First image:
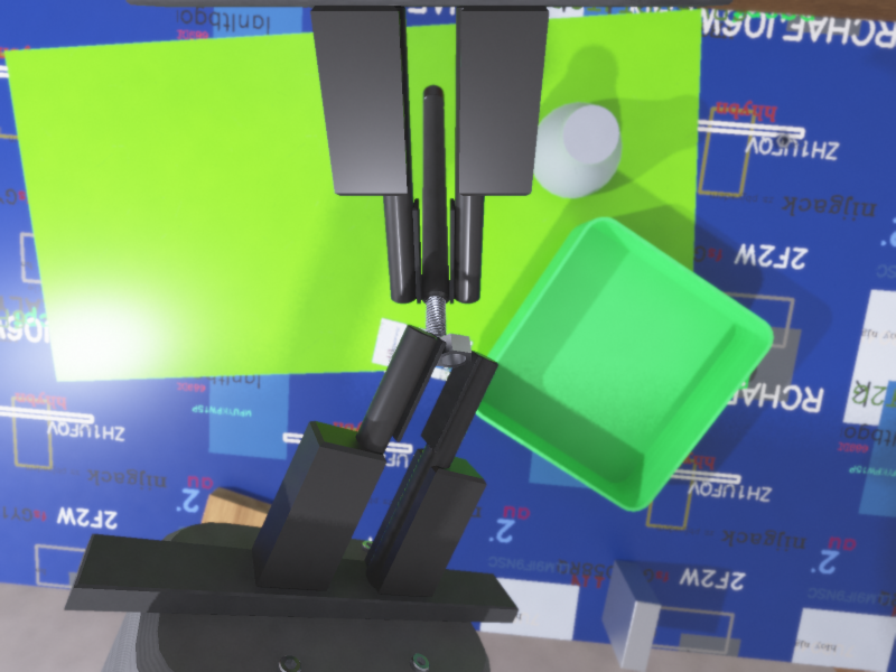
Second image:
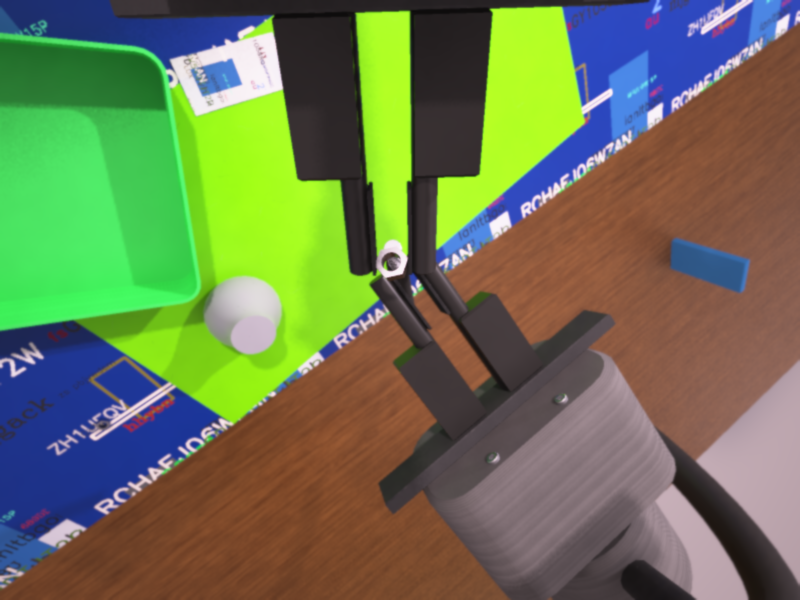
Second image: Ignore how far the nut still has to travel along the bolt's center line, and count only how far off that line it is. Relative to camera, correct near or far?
Far
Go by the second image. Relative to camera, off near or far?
Near
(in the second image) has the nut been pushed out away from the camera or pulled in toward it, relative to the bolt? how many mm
pulled in toward the camera, 7.2 mm
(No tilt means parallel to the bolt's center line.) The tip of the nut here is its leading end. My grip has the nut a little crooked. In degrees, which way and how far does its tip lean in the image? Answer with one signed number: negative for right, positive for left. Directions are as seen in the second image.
-4°
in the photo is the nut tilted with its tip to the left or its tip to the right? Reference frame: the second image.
right
